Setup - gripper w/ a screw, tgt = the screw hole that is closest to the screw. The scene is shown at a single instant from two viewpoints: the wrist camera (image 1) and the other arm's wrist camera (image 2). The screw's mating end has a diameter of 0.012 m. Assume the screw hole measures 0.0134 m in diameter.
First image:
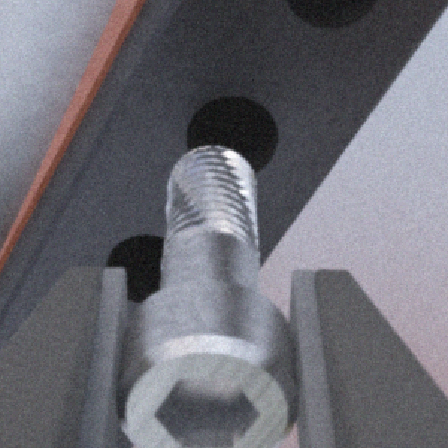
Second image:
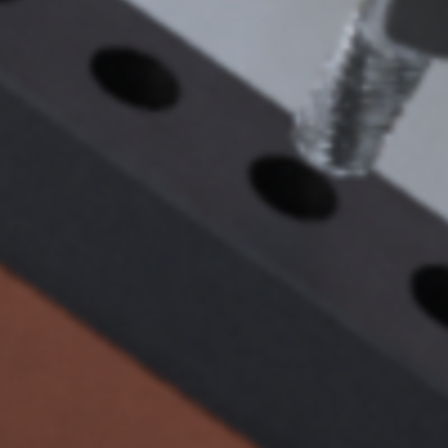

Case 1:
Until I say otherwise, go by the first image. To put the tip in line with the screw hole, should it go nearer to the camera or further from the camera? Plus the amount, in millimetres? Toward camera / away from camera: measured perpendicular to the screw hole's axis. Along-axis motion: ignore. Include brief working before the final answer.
The first image: tip at (212, 182), screw hole at (232, 138)
The second image: tip at (332, 148), screw hole at (293, 187)
Let g be the gap along the axis, d the offset away from the first image's camera, and s the offset to the right in the first image
s ≈ -2.8 mm
In the first image it looks 5.8 mm out along the axis: 0.46 g + 0.89 d + 0.02 s = 5.8
In the second image it looks 7.0 mm out along the axis: 0.82 g + 0.18 d + 0.55 s = 7.0
Solving: g = 10.1 mm, d = 1.4 mm
So: nearer, 1.4 mm
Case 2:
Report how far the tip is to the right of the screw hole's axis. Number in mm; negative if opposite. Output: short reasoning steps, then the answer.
Tip at (212, 182), screw hole at (232, 138)
Gap along the axis ≈ 10.2 mm
Pushed straight in, it lands at (212, 146)
Its miss has a component of 19.5 px to the left
Scale that way ≈ 6.93 px/mm
Offset = 19.5 / 6.93 = 2.8 mm
So: -2.8
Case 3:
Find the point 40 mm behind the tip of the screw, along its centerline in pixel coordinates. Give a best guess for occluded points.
(208, 373)
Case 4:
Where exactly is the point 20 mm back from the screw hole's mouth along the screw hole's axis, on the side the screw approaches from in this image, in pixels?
(234, 212)
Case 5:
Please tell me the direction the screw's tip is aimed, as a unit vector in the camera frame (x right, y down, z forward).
[0.00, -0.60, 0.80]
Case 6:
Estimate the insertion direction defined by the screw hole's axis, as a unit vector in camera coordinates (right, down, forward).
[-0.01, -0.60, 0.80]
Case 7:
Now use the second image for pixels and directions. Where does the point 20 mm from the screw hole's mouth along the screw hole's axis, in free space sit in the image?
(352, 77)
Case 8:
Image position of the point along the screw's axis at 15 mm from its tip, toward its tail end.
(378, 64)
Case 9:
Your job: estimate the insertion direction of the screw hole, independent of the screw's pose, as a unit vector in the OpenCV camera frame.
[-0.41, 0.72, 0.56]
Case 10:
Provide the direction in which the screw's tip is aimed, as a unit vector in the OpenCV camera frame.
[-0.41, 0.71, 0.56]
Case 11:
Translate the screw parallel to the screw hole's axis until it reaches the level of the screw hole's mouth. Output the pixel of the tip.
(302, 203)
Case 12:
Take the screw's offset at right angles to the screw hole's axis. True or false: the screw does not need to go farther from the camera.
False
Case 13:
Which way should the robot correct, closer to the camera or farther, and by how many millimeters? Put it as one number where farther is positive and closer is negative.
+2.3 mm
